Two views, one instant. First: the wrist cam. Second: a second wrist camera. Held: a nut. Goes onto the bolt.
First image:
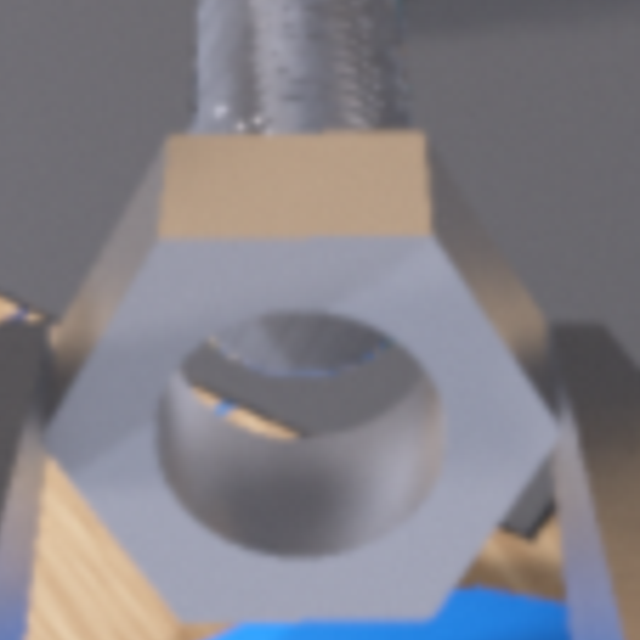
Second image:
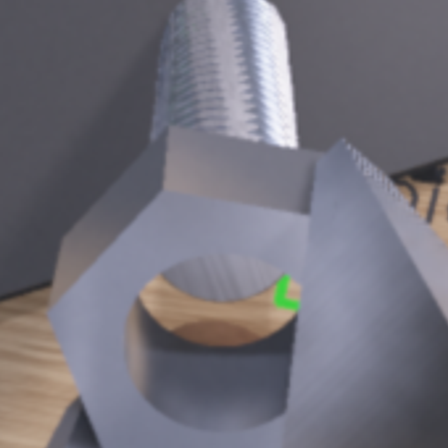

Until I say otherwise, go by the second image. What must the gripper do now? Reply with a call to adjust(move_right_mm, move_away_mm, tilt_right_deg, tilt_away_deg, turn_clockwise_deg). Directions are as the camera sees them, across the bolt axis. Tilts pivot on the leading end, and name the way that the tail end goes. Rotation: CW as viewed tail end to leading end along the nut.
adjust(-0.1, -0.1, 0, 0, 0)
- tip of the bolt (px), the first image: (301, 275)
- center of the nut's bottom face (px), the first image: (301, 322)
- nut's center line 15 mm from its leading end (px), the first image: (301, 423)
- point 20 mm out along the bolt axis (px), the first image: (301, 404)
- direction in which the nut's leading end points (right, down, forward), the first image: [-0.03, -0.53, 0.85]
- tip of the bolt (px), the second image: (222, 232)
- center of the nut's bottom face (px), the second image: (222, 265)
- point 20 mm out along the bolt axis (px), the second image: (221, 319)
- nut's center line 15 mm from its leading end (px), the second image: (222, 334)
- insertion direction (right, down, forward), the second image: [0.00, -0.24, 0.97]
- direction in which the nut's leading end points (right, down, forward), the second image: [0.00, -0.24, 0.97]
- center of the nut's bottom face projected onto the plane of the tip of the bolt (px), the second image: (223, 233)
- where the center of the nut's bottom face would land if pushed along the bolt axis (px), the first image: (301, 274)
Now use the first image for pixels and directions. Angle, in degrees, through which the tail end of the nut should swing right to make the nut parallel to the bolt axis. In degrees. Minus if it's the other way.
0
